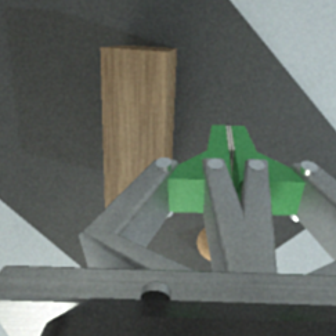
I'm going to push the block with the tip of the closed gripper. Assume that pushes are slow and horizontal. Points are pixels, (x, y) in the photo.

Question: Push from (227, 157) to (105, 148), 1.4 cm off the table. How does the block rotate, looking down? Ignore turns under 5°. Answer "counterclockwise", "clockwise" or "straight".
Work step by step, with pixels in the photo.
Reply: In the photo, it goes mostly left.
The center of mass is at (142, 126). Projected to the push's height, it's at (146, 121).
The push's line passes below the center of mass.
Pushing left, below the center of mass, turns it clockwise.
Answer: clockwise
